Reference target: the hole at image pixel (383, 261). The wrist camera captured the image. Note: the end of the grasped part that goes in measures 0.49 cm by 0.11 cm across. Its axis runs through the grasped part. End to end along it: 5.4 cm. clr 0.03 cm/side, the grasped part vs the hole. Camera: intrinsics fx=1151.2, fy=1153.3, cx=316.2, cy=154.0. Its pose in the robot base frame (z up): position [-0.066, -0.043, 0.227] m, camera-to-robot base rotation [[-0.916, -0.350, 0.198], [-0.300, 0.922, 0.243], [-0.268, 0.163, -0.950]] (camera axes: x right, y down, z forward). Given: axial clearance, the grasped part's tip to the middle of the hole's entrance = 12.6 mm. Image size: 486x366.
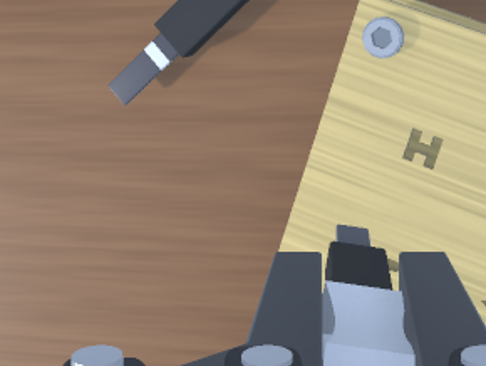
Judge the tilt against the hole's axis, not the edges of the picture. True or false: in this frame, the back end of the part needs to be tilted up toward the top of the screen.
True
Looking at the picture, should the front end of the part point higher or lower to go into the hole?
lower
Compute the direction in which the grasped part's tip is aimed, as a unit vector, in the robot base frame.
[0.28, 0.01, -0.96]
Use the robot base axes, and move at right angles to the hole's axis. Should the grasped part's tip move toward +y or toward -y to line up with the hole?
+y
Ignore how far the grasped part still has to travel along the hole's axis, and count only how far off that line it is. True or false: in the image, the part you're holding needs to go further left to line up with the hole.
False
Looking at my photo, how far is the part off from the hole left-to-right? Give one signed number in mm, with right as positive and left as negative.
-2.1 mm
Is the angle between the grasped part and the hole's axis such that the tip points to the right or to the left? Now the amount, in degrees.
15° left
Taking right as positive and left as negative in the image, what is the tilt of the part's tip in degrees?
-15°
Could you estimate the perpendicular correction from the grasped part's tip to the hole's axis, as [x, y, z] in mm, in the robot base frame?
[-4.5, 7.0, 0.0]
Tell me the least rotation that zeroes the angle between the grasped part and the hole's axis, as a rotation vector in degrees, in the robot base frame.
[-1, 16, 0]
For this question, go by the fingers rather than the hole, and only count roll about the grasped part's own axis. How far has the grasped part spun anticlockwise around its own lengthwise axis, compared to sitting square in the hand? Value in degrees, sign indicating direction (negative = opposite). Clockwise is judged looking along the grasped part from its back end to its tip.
-9
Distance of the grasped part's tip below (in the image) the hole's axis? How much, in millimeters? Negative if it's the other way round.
-8.1
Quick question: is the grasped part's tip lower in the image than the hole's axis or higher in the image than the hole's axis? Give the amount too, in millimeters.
8.1 mm higher
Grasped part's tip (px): (352, 229)
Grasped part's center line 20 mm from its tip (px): (356, 275)
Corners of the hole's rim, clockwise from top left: (369, 250), (401, 263), (397, 273), (365, 260)
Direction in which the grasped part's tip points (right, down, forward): [0.00, -0.24, 0.97]
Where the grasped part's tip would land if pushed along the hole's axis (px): (371, 211)
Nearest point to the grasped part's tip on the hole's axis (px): (365, 283)
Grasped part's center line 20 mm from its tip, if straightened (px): (316, 263)
